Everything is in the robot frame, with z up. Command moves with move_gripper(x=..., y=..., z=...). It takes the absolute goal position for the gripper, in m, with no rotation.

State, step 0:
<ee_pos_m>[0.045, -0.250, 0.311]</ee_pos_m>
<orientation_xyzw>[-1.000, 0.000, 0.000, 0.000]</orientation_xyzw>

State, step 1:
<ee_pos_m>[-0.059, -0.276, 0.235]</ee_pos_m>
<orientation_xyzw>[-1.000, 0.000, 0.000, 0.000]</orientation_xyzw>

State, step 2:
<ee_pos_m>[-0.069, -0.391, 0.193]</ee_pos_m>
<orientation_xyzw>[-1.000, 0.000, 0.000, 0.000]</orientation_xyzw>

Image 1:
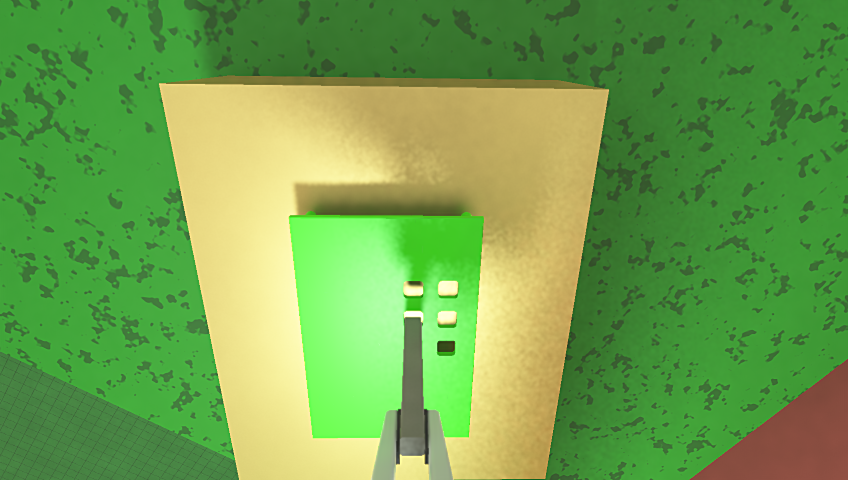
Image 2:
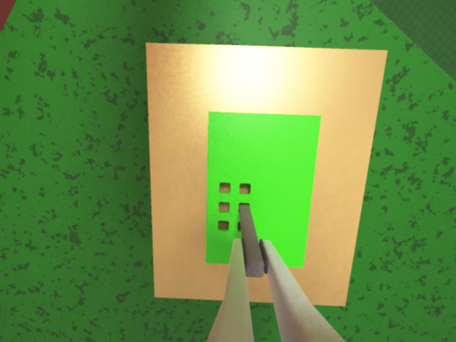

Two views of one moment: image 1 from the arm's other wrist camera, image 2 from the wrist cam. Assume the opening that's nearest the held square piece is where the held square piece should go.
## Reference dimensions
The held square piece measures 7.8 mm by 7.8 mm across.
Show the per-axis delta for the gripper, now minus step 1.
[-0.010, -0.115, -0.042]
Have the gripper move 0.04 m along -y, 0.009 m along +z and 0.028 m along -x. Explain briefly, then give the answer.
Now at [-0.069, -0.391, 0.193]
Move by [-0.028, -0.040, 0.009]
x: -0.069 - 0.028 = -0.097
y: -0.391 - 0.040 = -0.431
z: 0.193 + 0.009 = 0.202
Answer: move_gripper(x=-0.097, y=-0.431, z=0.202)
